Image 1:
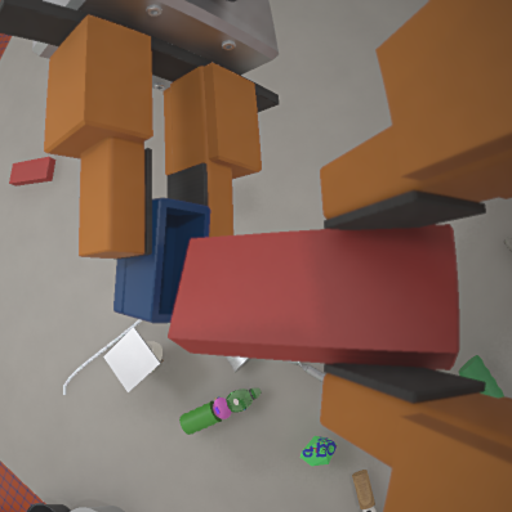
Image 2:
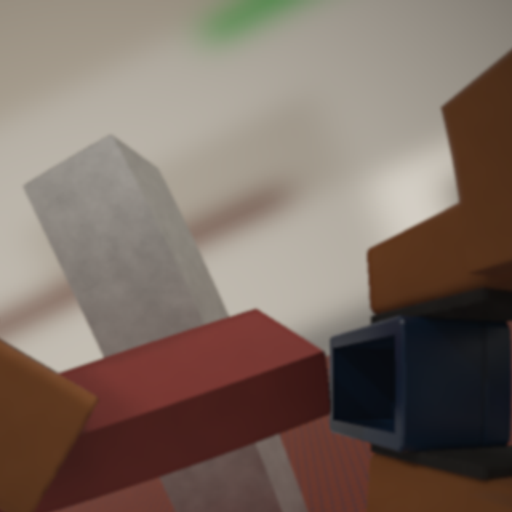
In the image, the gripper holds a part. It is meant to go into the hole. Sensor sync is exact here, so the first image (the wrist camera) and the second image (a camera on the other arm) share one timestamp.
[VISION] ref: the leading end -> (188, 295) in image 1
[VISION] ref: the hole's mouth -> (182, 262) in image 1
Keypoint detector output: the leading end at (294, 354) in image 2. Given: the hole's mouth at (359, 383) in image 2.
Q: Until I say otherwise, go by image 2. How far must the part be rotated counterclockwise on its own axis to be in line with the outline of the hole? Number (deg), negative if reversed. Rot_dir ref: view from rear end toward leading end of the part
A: 24
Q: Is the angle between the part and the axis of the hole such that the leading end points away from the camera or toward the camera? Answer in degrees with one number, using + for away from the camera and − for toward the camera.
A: 8
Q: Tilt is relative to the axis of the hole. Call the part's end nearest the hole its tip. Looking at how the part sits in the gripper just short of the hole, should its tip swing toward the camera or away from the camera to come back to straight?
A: Its tip should swing 8° toward the camera.
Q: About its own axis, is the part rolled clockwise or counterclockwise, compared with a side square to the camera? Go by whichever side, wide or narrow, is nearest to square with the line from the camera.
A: clockwise
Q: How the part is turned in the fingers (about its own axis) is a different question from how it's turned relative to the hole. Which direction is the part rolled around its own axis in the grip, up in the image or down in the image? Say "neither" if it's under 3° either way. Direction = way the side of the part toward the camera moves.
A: down
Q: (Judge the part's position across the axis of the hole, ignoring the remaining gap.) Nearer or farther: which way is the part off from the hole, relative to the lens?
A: Farther
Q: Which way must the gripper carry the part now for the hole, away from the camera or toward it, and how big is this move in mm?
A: Toward the camera, 9.7 mm.
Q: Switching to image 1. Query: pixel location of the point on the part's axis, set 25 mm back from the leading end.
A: (270, 295)
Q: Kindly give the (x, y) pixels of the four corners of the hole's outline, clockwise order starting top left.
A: (166, 206), (205, 213), (197, 314), (158, 314)
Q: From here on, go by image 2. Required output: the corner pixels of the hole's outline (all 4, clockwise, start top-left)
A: (332, 347), (394, 334), (394, 433), (332, 420)
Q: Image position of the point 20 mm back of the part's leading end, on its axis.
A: (205, 385)
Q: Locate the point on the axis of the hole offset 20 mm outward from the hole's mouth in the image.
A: (260, 383)
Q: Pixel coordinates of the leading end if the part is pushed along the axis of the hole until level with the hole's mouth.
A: (343, 355)
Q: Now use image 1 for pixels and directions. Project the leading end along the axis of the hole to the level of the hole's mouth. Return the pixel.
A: (165, 291)
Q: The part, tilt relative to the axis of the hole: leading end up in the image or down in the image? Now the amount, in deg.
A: down, 8°
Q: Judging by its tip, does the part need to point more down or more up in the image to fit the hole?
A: up
